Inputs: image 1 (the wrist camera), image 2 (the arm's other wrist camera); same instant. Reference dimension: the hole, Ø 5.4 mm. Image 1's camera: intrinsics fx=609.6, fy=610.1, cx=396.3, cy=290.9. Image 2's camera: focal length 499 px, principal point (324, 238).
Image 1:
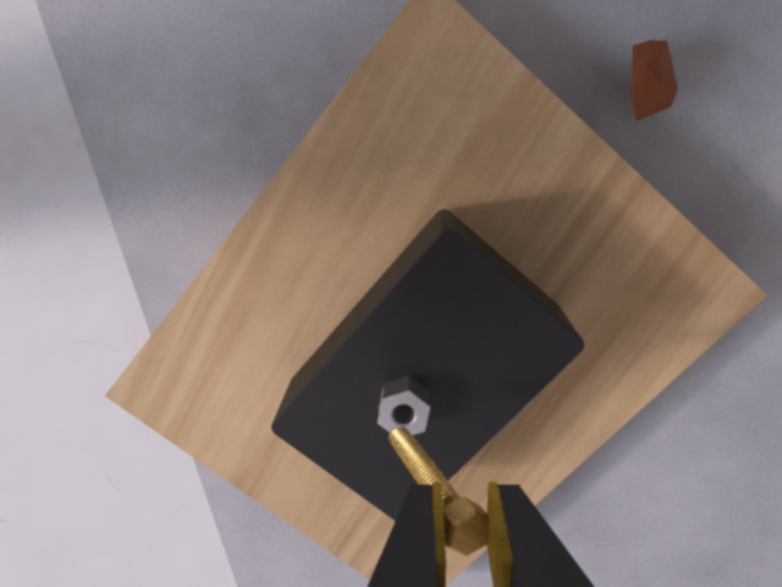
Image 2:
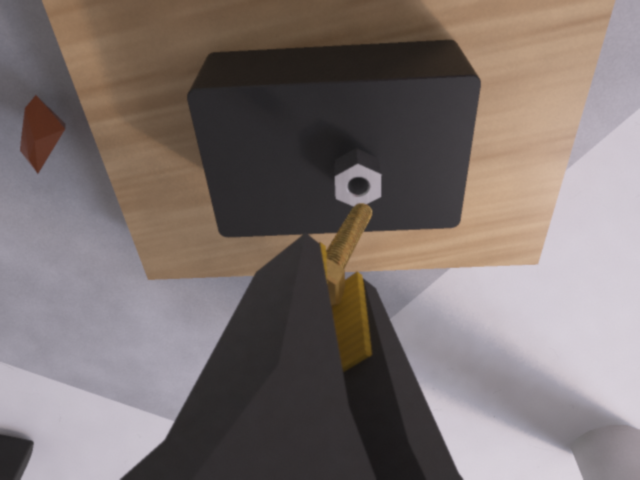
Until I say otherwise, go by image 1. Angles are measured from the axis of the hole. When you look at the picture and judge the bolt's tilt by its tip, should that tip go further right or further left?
The tip should go further right.

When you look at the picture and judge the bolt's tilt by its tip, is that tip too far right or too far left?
The tip is too far left.

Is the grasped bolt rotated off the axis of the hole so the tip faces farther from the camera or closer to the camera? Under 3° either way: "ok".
Farther

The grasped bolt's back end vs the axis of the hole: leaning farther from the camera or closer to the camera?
Closer
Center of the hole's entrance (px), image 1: (403, 415)
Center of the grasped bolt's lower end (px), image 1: (399, 436)
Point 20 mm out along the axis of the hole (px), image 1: (402, 463)
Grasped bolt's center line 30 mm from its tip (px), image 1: (454, 512)
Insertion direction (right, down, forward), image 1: [0.03, -0.31, 0.95]
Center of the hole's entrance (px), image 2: (358, 186)
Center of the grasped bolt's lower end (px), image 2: (362, 211)
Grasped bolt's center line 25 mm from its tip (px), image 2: (334, 260)
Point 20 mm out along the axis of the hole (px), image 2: (363, 236)
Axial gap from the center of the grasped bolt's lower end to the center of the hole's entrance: 10 mm
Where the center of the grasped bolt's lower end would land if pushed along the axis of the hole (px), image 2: (359, 189)
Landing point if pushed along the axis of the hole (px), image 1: (400, 414)
